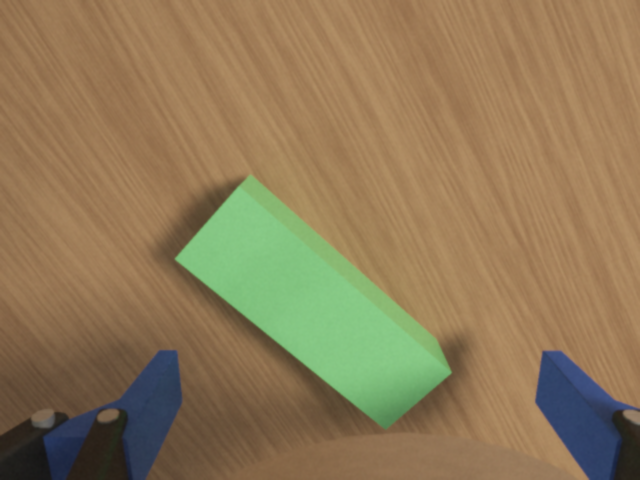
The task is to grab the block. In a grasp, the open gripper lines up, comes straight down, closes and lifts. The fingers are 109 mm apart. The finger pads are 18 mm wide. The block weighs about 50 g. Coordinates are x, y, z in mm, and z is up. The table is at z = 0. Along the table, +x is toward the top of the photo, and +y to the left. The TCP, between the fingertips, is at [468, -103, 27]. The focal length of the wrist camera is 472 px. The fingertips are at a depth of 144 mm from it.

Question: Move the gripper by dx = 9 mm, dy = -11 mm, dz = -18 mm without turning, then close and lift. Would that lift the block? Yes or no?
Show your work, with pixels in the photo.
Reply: Open fingertips: [225, 324] and [551, 324]
Their height above the table: 10 mm
Way in: clear.
The fingers overlap it by 12 mm from their tips.
Width at the pads: 55 mm
Once gripped, the pads press on it head-on.
Weight: about 50 g
Center of mass: [318, 303], 12 mm horizontally from the middle of where it's gripped
The pads can hold that.
Answer: Yes

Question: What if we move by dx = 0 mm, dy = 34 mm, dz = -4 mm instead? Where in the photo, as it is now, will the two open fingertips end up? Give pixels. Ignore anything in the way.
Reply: [76, 368] and [423, 368]

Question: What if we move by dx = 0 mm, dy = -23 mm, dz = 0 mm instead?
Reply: [256, 377] and [615, 377]

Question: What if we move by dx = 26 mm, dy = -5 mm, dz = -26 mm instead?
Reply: [210, 266] and [530, 266]

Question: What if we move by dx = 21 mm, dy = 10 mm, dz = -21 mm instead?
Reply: [164, 284] and [490, 284]
